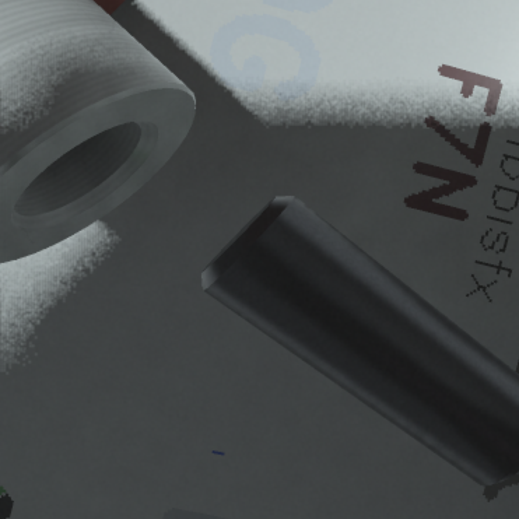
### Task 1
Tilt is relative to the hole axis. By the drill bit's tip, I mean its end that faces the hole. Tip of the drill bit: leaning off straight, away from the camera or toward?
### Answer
Toward

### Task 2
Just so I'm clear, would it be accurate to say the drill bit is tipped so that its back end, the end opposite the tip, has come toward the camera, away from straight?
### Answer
No

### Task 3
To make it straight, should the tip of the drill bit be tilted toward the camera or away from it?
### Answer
The tip should be tilted 14° away from the camera.

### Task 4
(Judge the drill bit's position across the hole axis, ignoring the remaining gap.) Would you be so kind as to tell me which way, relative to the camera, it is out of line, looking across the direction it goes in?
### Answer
Toward the camera

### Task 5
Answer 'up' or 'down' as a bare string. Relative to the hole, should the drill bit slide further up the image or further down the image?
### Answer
down

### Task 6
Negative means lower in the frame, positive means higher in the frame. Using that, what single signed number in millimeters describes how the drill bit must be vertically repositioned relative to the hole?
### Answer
-5 mm

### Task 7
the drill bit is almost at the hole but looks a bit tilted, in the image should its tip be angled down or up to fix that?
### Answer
its tip should be angled up.

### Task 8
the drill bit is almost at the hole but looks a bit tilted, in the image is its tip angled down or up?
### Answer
its tip is angled down.
